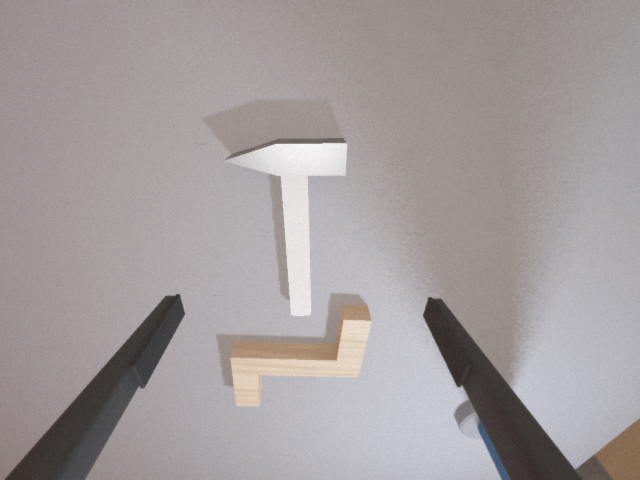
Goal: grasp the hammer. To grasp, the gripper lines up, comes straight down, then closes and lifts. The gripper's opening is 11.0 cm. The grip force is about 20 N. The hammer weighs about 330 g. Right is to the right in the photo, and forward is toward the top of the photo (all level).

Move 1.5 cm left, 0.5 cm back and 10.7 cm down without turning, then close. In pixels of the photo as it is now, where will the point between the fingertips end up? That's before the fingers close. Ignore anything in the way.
[289, 216]

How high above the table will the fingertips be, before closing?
2.7 cm

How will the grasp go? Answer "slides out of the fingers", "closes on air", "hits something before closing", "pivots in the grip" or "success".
closes on air

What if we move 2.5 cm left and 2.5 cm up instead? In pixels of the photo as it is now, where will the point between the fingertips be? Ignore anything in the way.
[238, 353]

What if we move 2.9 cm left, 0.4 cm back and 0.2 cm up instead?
[241, 315]
